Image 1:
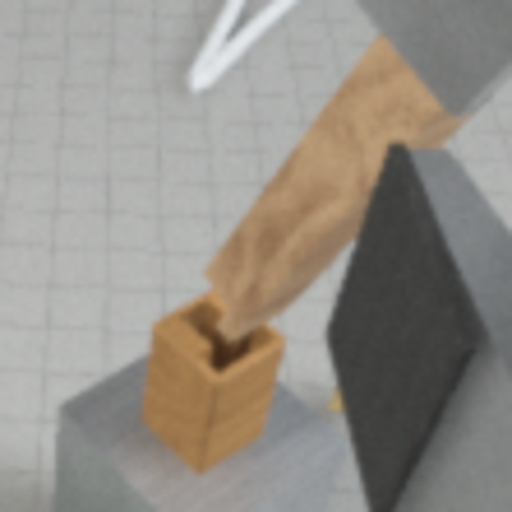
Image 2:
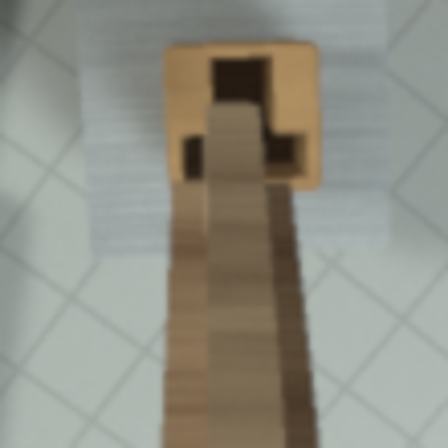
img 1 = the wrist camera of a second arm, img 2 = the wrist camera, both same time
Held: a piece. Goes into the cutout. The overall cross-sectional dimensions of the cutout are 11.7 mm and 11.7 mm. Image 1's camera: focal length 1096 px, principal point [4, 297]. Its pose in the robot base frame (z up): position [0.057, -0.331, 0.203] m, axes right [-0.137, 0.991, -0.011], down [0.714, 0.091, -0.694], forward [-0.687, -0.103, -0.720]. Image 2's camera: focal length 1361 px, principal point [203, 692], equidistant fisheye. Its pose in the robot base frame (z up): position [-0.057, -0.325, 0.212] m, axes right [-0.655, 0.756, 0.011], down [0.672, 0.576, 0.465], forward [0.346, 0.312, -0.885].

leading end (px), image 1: [235, 297]
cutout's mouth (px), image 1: [219, 330]
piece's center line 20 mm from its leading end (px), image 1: [295, 225]
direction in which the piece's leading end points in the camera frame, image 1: [-0.18, 0.43, 0.88]
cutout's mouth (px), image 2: [243, 118]
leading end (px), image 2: [231, 157]
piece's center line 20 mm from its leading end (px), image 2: [236, 276]
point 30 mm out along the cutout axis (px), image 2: [259, 143]
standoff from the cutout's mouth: 10.2 mm
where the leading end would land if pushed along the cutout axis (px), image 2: [228, 147]
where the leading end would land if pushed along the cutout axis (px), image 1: [225, 346]
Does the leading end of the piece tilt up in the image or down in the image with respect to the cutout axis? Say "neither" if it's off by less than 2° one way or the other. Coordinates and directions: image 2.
up
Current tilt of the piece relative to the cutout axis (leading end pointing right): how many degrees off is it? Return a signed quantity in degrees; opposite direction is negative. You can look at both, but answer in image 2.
1
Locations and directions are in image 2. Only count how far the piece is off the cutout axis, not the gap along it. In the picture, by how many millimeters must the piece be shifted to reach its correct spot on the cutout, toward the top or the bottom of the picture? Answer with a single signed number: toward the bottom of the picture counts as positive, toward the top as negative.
-2.8 mm
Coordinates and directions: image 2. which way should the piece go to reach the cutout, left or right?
right
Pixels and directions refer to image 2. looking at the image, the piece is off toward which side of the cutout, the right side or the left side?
the left side
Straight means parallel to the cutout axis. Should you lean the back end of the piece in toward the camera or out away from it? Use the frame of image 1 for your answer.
away
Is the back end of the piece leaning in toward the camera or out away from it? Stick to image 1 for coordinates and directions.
toward
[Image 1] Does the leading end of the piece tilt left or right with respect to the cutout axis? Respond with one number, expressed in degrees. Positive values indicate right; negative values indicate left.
-15
